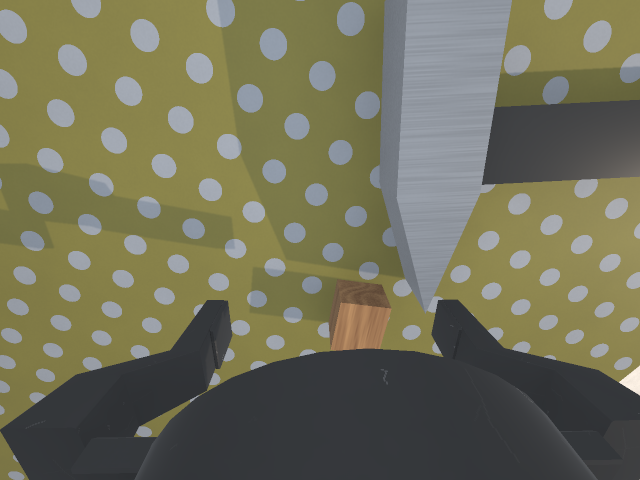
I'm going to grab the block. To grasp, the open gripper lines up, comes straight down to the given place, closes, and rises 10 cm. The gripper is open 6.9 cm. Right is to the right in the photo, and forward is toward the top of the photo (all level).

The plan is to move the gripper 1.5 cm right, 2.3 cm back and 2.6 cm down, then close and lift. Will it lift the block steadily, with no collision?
Yes.

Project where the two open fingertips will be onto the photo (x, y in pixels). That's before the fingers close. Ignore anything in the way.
(284, 323) and (437, 322)

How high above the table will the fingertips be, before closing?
1.5 cm
